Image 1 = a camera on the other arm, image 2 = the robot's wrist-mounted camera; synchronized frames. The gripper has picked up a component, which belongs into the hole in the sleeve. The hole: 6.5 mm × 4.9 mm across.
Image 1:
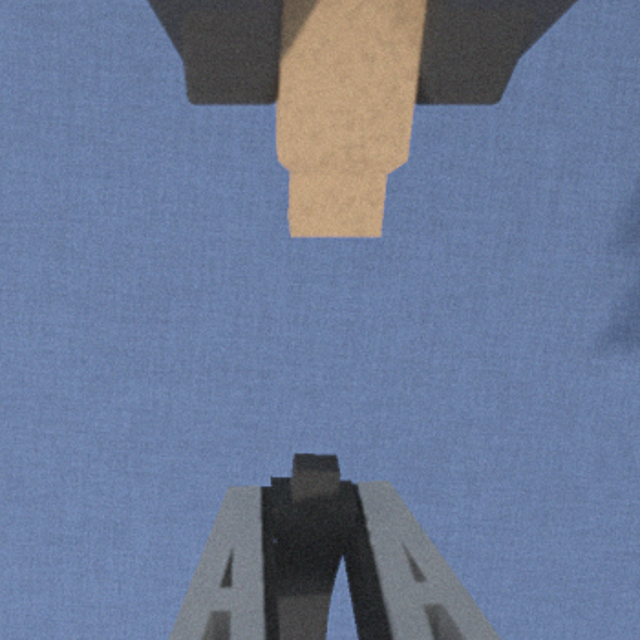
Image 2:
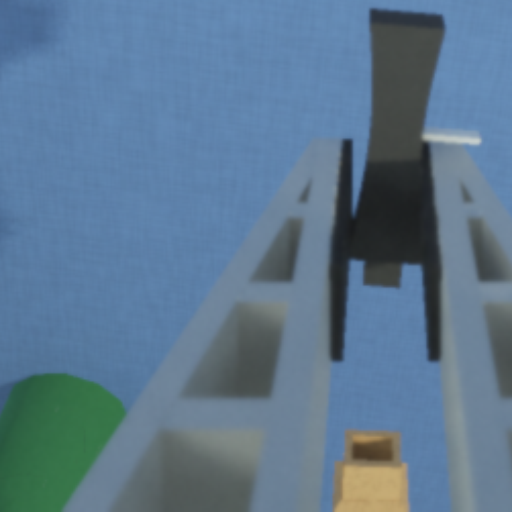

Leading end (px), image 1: [316, 462]
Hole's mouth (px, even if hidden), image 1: [332, 227]
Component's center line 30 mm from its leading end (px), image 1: [297, 629]
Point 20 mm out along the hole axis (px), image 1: [321, 396]
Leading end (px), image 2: [381, 279]
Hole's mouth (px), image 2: [372, 448]
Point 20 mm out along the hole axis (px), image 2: [378, 336]
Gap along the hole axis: 29.5 mm
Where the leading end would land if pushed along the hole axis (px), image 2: [372, 446]
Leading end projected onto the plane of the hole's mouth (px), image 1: [332, 226]
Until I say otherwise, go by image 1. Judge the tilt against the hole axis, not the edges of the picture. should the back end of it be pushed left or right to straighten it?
right
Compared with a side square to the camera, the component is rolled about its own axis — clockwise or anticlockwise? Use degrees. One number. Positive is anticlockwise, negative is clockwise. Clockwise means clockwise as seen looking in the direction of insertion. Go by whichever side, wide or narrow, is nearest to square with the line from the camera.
-8
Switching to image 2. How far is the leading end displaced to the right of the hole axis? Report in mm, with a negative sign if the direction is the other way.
0.0
